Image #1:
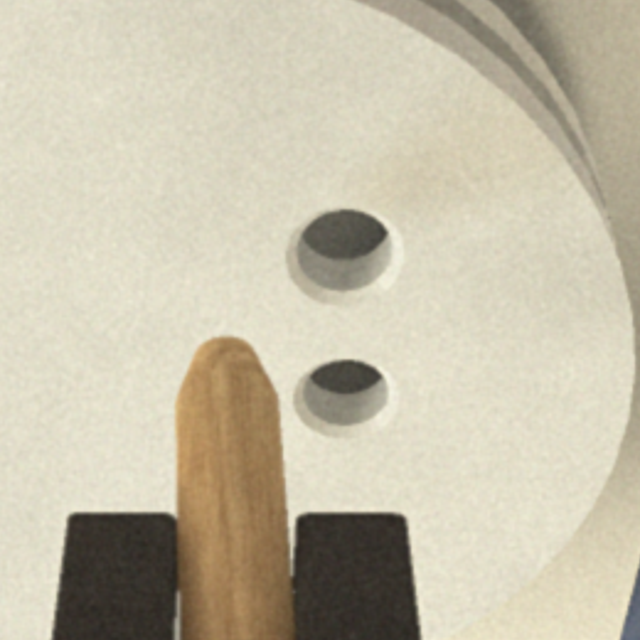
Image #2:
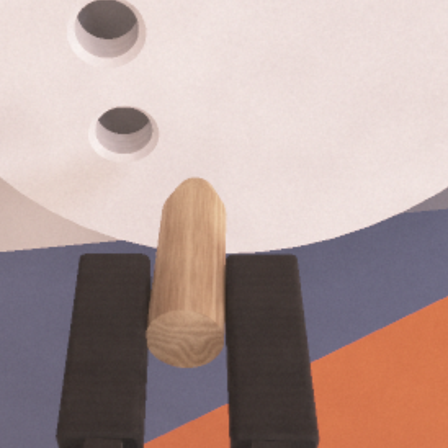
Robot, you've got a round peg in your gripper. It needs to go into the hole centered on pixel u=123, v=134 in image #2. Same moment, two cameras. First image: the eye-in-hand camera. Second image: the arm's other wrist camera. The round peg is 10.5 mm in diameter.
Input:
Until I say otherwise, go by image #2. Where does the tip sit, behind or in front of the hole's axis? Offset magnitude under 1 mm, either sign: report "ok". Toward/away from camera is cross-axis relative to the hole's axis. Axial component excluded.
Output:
ok
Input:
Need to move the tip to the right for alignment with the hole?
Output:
no
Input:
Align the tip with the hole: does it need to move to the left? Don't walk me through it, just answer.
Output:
yes
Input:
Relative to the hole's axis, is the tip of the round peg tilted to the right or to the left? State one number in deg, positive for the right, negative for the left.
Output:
6
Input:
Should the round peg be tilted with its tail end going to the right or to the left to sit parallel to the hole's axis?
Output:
right
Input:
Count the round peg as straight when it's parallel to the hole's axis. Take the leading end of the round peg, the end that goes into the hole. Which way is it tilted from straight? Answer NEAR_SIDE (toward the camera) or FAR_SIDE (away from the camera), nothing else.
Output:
FAR_SIDE
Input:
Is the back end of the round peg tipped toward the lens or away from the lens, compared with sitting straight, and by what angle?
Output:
Toward the lens, 9°
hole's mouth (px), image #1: (344, 257)
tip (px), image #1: (224, 357)
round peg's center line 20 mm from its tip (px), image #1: (232, 517)
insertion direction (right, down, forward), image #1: [0.10, -0.75, 0.65]
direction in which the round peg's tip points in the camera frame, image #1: [-0.01, -0.85, 0.53]
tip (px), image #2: (195, 193)
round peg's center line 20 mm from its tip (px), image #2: (190, 265)
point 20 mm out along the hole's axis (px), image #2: (123, 208)
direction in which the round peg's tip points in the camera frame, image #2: [0.09, -0.64, 0.77]
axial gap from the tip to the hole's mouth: 17.6 mm
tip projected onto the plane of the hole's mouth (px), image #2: (189, 130)
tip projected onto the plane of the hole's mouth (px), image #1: (235, 258)
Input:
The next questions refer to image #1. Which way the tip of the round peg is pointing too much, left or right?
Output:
It points too much to the left.
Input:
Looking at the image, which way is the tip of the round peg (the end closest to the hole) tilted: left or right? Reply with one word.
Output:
left
